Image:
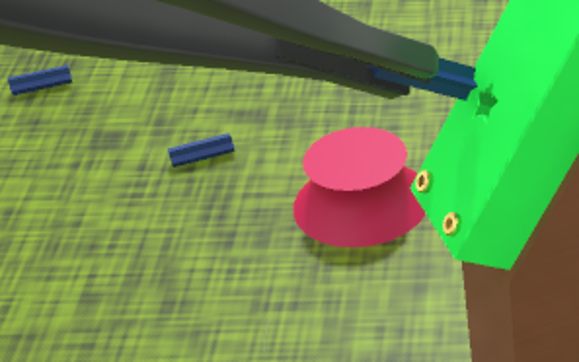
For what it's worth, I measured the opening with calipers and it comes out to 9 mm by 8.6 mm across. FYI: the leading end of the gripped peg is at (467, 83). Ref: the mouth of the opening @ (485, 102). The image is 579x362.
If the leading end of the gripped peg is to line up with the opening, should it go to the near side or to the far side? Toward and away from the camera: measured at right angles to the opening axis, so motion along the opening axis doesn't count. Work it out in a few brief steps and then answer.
Tip at (467, 83), opening at (485, 102)
Gap along the axis ≈ 2.0 mm
Pushed straight in, it lands at (475, 85)
Its miss has a component of 14.2 px to the far side
Scale that way ≈ 2.5 px/mm
Offset = 14.2 / 2.5 = 5.7 mm
So: near side

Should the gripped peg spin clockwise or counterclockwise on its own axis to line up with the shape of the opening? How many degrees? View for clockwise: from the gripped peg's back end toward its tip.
counterclockwise, 16 deg

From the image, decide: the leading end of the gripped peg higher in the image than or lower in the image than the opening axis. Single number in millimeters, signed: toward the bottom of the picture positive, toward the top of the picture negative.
-3.0

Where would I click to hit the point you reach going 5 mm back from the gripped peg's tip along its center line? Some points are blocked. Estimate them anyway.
(449, 78)

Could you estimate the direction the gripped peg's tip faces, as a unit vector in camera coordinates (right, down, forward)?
[0.75, 0.12, 0.66]

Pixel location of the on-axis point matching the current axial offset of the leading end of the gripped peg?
(477, 100)
